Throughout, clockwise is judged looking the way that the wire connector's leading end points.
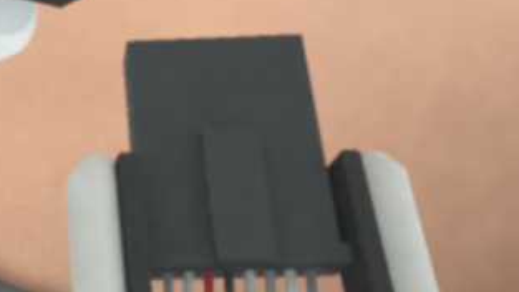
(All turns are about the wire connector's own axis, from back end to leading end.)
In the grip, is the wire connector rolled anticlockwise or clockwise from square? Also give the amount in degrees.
Anticlockwise, 4°
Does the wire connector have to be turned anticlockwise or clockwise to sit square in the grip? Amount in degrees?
Clockwise, 4°
